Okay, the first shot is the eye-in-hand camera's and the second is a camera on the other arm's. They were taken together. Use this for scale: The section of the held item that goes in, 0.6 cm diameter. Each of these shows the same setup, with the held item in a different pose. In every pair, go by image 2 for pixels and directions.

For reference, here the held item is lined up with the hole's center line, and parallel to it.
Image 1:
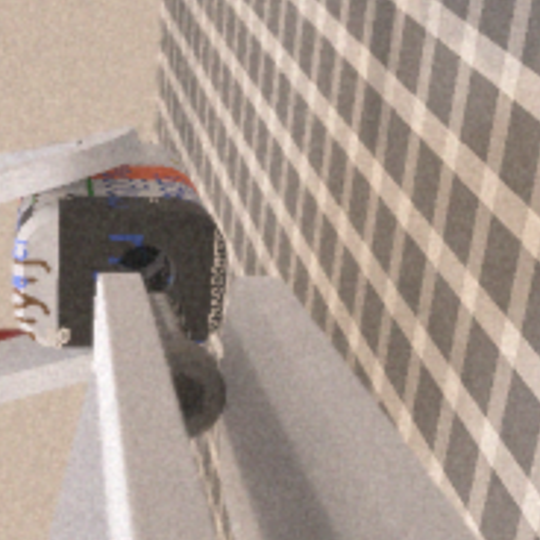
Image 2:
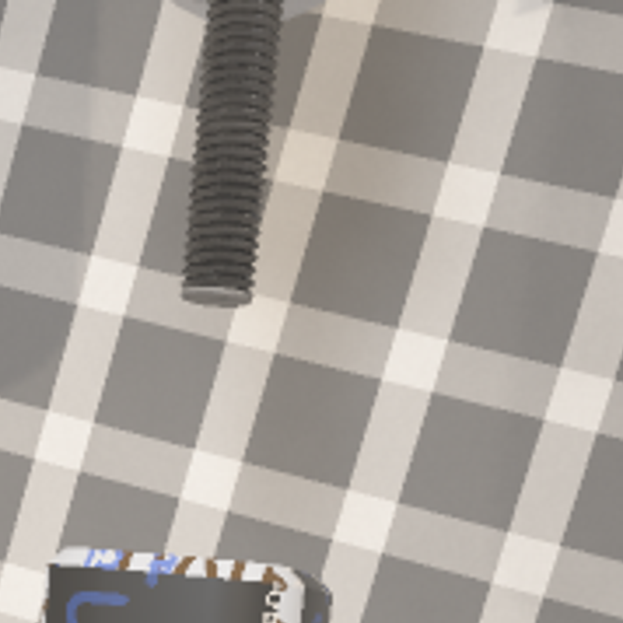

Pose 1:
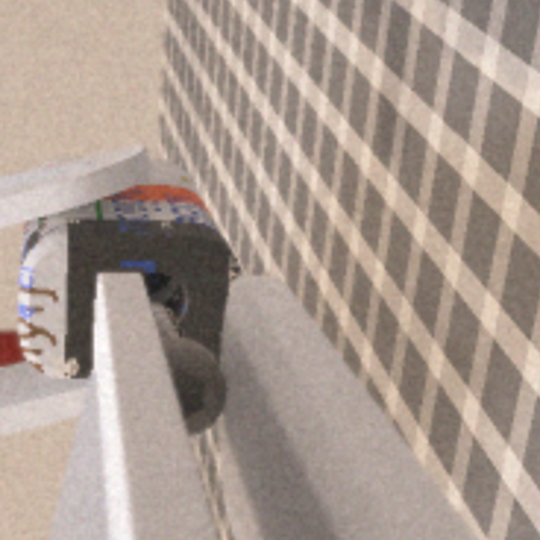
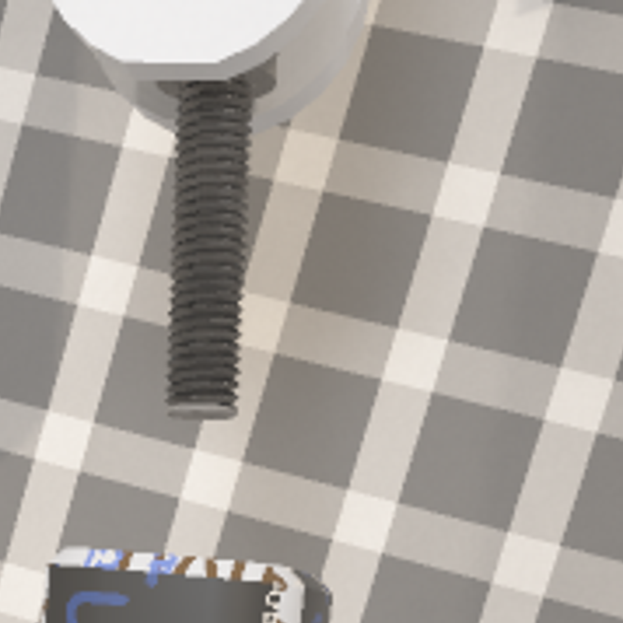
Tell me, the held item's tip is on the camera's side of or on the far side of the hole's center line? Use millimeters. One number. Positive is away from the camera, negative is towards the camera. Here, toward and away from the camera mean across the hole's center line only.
-1.3
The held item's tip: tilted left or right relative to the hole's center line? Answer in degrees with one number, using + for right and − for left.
3
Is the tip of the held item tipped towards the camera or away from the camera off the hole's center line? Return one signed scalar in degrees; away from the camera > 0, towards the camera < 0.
-1
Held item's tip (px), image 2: [201, 415]
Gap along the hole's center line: 11.6 mm

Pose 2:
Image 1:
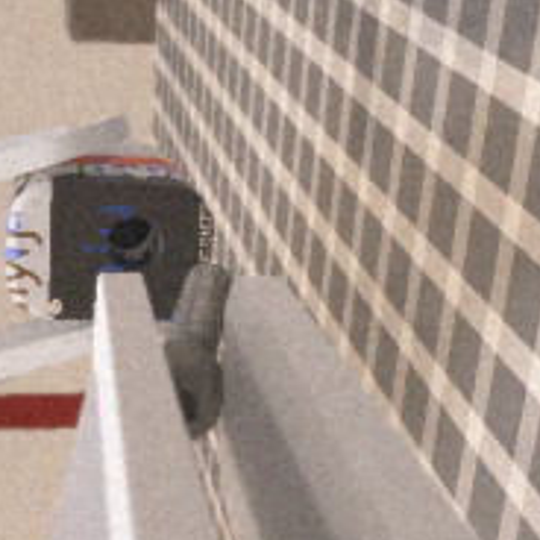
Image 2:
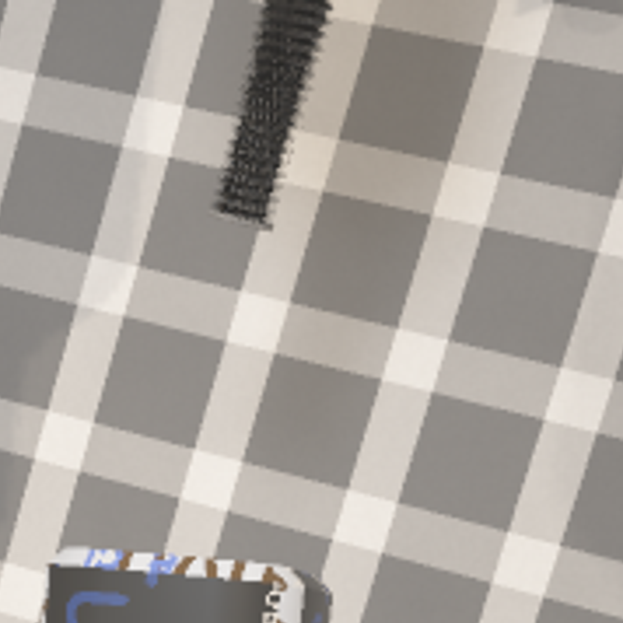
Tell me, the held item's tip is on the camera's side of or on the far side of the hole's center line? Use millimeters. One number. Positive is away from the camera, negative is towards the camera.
7.1
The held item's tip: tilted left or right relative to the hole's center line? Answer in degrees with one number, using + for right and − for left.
-10
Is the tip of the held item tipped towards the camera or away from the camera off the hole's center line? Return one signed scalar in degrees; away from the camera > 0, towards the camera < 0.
15
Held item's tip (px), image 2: [239, 223]
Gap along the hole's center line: 28.3 mm

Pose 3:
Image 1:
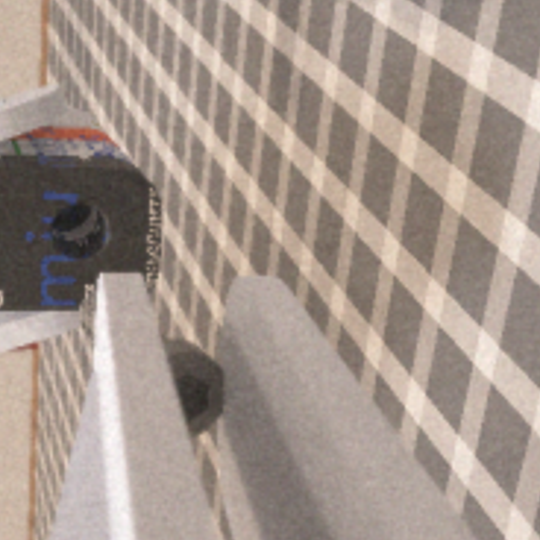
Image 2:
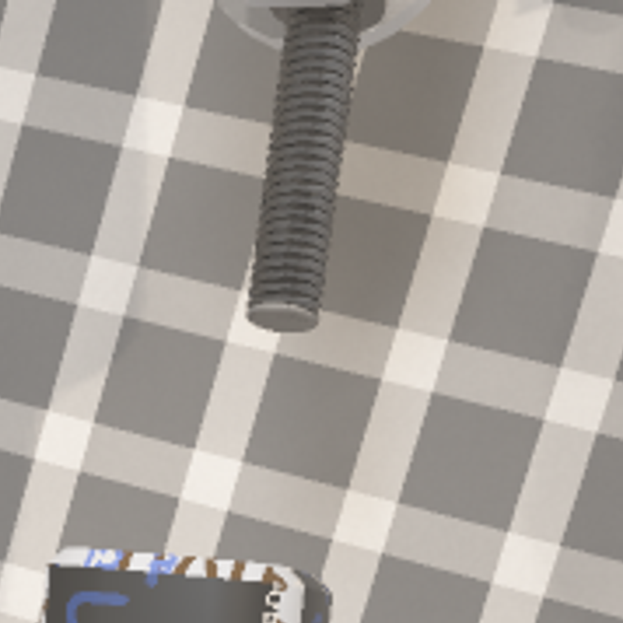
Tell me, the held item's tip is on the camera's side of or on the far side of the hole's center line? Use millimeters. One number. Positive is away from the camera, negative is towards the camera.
-0.5
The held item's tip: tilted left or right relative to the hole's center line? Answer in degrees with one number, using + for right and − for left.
-2
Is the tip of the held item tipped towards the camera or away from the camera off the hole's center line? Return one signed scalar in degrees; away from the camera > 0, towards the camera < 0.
-8
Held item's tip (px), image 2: [281, 321]
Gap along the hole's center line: 19.4 mm

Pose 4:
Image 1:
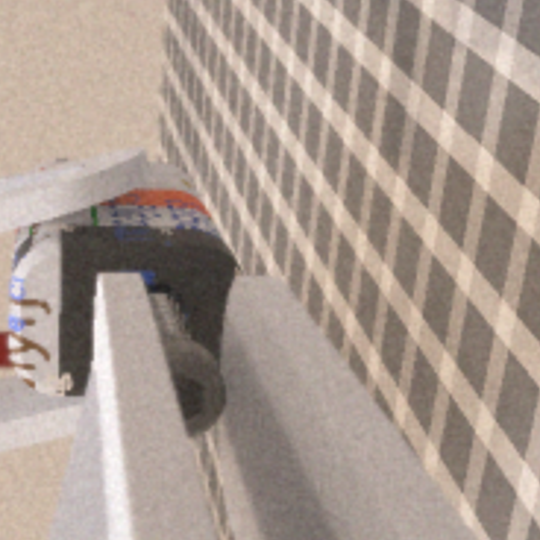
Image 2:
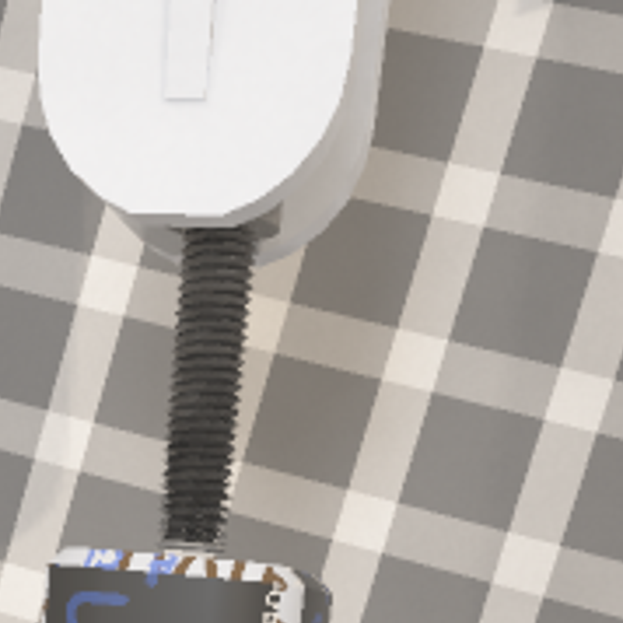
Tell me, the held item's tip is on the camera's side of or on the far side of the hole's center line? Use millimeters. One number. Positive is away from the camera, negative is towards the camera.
0.0
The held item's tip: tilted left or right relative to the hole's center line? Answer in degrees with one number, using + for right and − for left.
0
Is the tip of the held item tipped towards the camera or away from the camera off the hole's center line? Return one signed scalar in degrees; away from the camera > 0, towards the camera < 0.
0
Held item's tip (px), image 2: [190, 549]
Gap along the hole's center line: 1.1 mm

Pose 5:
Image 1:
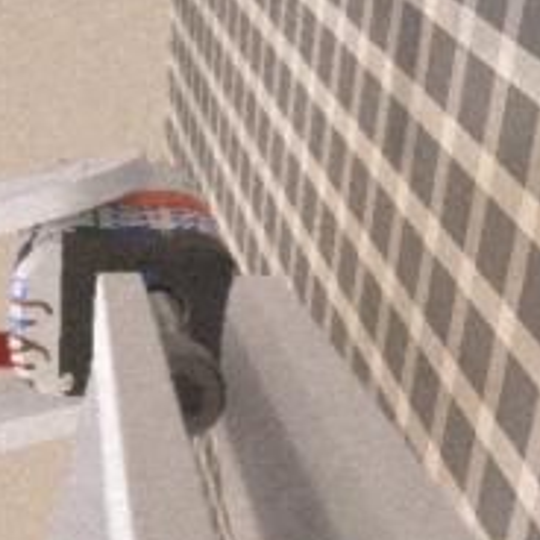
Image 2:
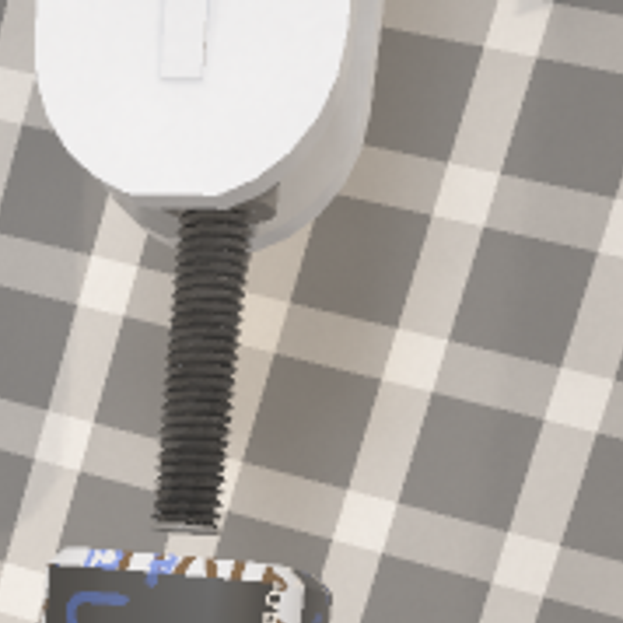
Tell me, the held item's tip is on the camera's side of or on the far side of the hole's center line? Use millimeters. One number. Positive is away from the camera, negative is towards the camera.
0.0
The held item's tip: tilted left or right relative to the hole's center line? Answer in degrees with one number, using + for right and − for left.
0
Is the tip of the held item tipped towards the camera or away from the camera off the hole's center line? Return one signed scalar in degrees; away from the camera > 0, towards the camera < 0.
0
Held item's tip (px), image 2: [184, 532]
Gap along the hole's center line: 2.5 mm
